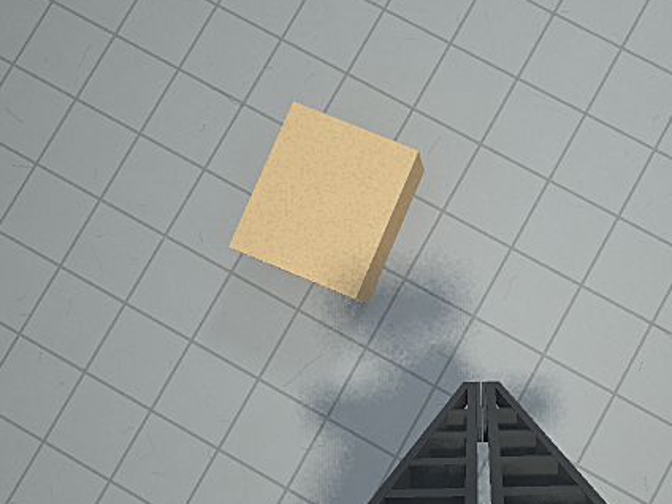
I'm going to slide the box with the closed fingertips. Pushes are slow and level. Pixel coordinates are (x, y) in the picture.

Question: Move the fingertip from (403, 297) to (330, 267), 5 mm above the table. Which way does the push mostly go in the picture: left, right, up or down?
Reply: left

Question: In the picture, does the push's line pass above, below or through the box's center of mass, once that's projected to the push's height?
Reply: Below it

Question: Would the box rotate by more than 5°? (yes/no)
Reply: yes
